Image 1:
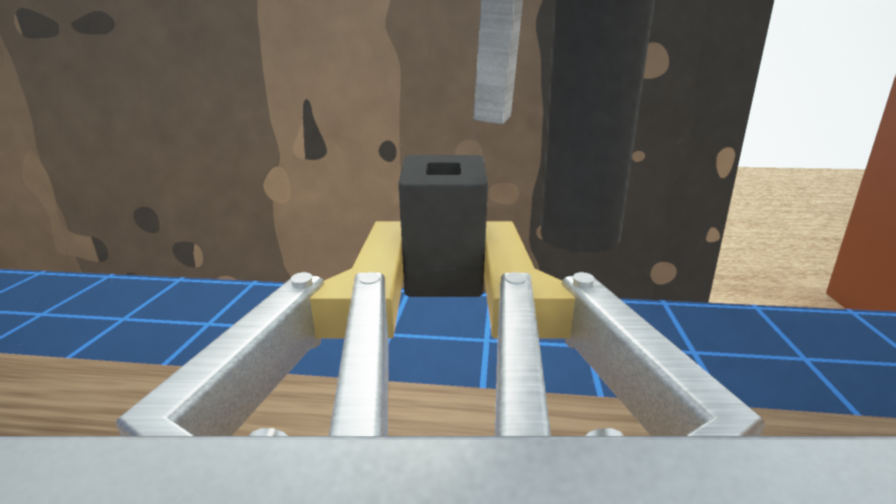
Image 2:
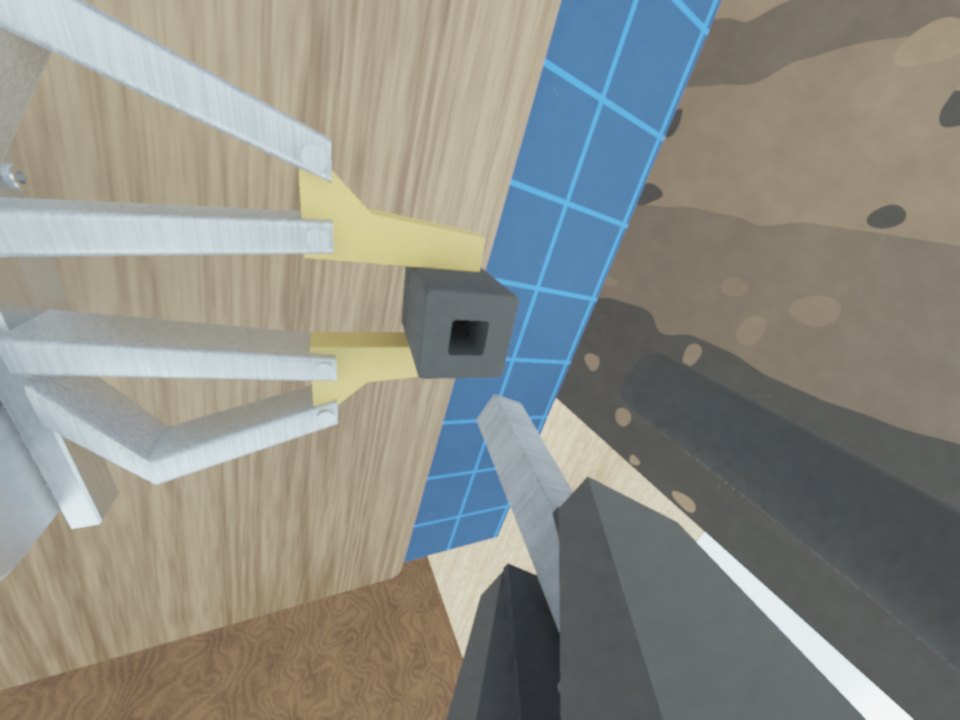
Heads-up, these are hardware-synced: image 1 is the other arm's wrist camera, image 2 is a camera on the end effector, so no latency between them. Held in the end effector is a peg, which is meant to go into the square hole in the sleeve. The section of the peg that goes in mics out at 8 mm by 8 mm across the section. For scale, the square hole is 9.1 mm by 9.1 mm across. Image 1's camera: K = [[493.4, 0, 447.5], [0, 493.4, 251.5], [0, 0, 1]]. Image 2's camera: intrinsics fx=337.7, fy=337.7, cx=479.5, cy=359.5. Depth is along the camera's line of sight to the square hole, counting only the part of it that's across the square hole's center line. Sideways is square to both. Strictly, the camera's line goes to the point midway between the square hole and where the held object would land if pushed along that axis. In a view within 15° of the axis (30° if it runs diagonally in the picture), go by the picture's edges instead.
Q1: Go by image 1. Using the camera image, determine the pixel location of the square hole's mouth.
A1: (443, 168)
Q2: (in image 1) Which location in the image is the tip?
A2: (492, 118)
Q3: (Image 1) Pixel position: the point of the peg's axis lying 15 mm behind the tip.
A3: (497, 57)
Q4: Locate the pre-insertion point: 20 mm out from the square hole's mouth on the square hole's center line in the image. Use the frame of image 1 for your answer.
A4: (443, 90)
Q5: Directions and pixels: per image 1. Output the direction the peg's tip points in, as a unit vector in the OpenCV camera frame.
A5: [-0.04, 0.84, 0.54]
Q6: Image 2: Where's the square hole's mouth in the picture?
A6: (468, 338)
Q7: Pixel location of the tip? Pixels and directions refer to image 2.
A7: (498, 411)
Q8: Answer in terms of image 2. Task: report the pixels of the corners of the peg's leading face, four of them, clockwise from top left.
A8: (494, 393), (521, 403), (503, 428), (475, 420)
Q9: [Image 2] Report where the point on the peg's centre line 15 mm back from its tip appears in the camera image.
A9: (522, 460)
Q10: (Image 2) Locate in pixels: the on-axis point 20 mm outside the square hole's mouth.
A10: (498, 383)
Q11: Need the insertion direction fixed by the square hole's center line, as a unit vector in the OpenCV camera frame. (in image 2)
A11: [-0.31, -0.47, 0.83]
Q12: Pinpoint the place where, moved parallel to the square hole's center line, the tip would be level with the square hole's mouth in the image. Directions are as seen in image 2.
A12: (482, 384)
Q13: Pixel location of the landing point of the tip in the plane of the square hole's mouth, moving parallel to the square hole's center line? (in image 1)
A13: (490, 160)
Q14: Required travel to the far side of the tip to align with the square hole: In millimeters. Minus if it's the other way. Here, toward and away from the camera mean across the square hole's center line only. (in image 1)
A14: -6.4
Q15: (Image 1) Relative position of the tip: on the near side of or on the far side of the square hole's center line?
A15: far side
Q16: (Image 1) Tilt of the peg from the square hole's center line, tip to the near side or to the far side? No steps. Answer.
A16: far side
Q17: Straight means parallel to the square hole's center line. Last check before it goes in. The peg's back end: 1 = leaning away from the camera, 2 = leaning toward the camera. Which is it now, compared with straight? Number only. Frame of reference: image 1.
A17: 2
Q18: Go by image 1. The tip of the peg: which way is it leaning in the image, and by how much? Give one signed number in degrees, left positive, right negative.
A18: 2°
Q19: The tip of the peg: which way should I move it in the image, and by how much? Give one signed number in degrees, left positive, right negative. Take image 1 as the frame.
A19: -2°
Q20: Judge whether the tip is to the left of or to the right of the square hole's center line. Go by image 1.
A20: right
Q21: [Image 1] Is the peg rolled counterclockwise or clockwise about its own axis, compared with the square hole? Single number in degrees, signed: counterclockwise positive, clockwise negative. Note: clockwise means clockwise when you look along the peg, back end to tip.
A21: -21
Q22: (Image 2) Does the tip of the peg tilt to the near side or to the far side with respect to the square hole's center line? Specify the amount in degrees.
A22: 0 deg
